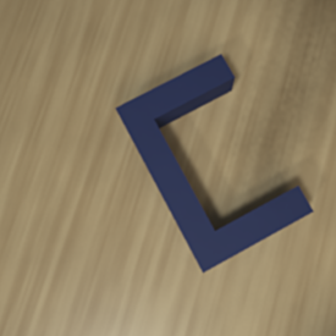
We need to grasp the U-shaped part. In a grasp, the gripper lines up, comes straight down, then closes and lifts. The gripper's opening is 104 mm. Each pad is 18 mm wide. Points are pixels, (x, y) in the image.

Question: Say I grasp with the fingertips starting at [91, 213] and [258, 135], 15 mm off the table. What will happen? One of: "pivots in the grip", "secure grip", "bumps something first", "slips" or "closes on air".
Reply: secure grip
